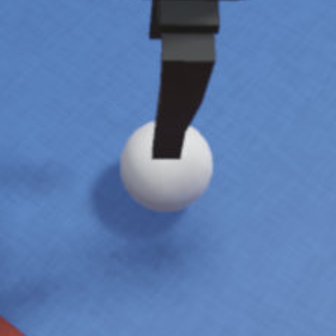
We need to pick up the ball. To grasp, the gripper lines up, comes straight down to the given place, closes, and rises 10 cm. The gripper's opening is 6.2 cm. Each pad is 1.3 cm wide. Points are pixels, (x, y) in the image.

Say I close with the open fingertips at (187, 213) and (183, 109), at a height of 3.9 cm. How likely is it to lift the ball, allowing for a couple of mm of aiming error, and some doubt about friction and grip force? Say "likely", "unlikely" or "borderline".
borderline
